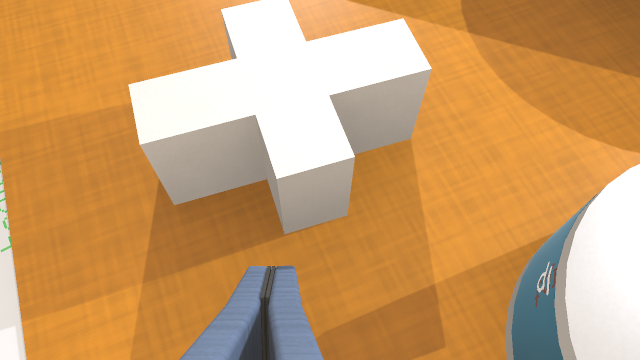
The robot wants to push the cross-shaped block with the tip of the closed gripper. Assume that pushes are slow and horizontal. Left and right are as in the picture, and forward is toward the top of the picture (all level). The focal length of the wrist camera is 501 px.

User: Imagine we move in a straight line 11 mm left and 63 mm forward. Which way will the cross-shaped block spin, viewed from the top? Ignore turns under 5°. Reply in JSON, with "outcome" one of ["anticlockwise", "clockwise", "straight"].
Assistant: {"outcome": "clockwise"}
